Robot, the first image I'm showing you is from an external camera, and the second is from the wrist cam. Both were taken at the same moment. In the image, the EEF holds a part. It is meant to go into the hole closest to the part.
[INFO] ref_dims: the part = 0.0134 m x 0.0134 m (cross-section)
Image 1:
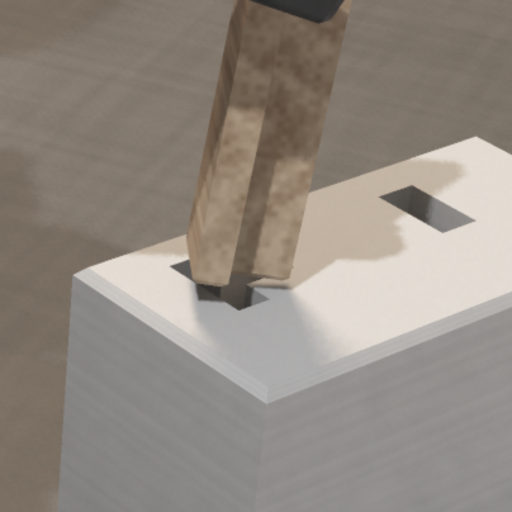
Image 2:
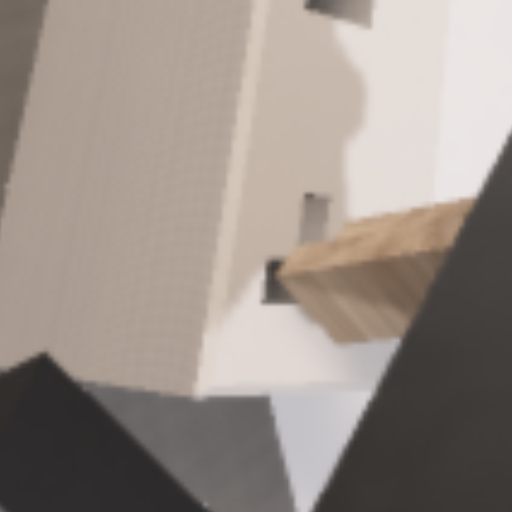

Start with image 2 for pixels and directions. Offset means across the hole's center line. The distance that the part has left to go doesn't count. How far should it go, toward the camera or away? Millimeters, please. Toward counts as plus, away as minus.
+1.5 mm

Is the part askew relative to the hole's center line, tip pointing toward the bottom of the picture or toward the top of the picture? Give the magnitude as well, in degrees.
Down, 8°

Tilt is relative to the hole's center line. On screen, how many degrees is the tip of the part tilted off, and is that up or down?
8°, down

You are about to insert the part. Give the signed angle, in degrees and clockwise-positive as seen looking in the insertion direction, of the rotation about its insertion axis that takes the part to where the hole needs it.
-38°

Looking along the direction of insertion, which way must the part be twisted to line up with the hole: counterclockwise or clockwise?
counterclockwise
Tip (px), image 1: (237, 270)
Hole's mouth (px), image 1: (243, 274)
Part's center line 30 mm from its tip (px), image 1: (282, 59)
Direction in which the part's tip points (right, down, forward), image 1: [-0.17, 0.88, 0.44]
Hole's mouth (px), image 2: (310, 249)
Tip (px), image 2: (327, 270)
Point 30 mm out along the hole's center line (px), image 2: (482, 253)
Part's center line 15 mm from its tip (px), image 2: (409, 256)
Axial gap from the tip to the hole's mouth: 0.20 cm
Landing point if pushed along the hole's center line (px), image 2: (317, 270)
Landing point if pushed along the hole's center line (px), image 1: (236, 284)

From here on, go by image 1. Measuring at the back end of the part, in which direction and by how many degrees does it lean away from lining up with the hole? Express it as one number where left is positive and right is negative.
-6°

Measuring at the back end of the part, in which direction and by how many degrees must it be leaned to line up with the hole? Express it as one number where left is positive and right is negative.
+6°
